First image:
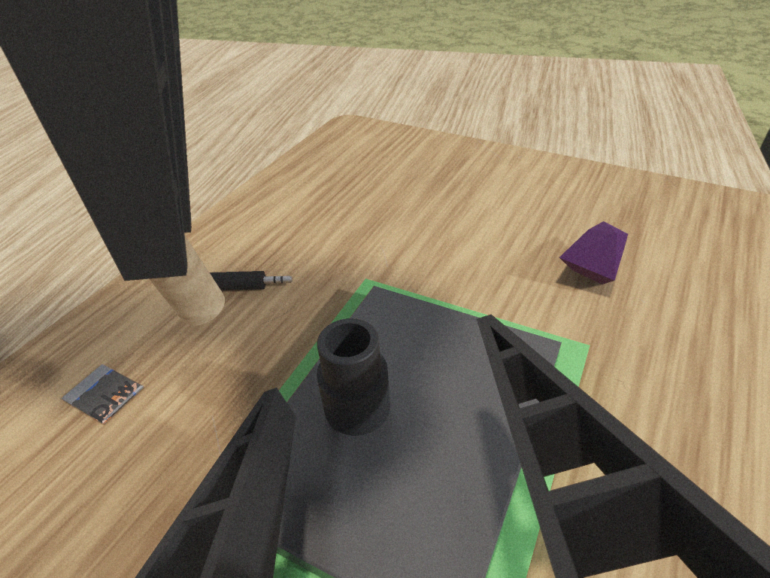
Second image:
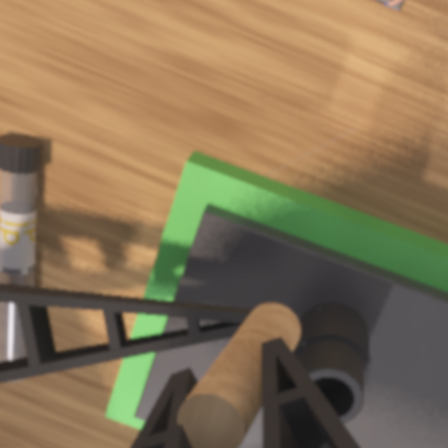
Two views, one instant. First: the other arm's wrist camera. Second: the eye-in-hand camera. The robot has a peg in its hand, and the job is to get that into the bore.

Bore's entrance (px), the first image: (347, 339)
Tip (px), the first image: (202, 306)
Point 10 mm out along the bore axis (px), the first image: (344, 315)
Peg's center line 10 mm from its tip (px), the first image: (184, 281)
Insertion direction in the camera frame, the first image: [0.05, 0.74, 0.67]
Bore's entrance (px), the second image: (328, 398)
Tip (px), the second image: (273, 328)
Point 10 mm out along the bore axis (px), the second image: (327, 420)
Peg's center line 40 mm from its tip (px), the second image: (215, 418)
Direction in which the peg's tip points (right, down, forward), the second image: [0.29, -0.30, 0.91]
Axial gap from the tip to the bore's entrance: 23.7 mm
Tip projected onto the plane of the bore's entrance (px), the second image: (282, 282)
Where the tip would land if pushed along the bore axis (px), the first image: (225, 365)
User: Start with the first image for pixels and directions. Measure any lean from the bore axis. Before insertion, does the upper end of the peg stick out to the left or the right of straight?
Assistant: left
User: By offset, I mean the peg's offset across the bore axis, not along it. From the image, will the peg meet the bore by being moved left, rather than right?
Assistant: No
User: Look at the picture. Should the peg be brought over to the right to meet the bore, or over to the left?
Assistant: right
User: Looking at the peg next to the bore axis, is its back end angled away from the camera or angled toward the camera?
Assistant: Toward
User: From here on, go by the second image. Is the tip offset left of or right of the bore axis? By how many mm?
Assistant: Left, 14.9 mm
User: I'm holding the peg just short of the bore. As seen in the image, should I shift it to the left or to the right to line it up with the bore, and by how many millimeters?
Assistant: To the right, 14.9 mm
